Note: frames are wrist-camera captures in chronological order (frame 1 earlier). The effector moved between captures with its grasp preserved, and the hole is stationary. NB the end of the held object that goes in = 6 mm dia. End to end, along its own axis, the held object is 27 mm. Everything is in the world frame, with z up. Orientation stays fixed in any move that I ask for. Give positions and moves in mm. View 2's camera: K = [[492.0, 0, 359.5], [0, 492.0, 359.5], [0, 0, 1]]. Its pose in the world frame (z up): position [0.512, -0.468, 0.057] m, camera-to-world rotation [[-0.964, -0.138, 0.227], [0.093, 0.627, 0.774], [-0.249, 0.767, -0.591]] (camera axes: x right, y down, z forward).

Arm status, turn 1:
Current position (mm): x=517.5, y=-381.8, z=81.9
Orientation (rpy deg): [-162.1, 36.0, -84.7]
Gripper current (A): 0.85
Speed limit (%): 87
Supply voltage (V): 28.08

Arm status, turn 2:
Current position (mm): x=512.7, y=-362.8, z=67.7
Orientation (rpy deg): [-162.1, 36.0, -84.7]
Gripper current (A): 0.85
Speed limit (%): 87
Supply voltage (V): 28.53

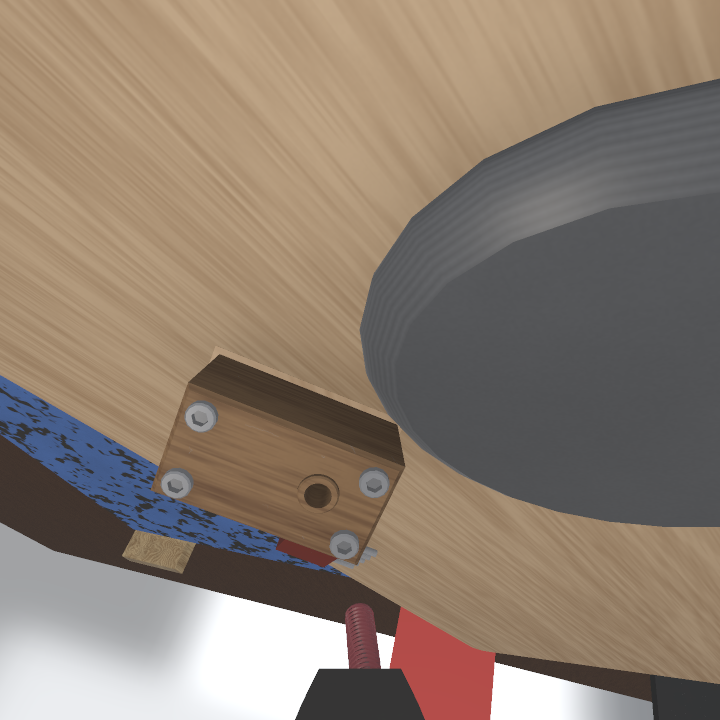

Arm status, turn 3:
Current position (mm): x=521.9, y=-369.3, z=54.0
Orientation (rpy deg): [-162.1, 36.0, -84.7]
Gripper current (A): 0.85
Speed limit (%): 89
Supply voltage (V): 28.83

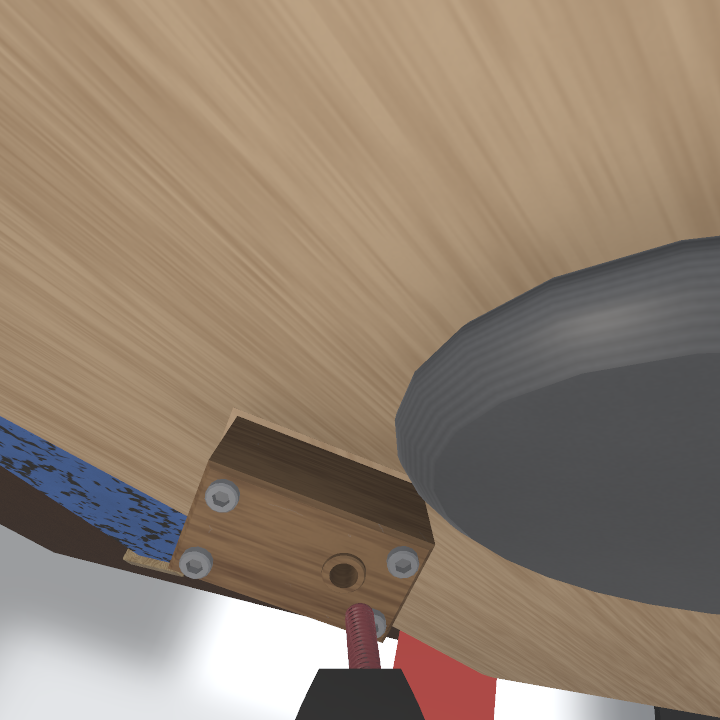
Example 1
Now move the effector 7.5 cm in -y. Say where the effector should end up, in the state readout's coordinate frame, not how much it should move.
x=521.9, y=-444.3, z=54.0

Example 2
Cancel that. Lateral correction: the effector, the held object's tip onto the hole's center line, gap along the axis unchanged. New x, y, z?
x=525.4, y=-372.7, z=52.6

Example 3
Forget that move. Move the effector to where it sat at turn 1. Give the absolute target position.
x=517.5, y=-381.8, z=81.9
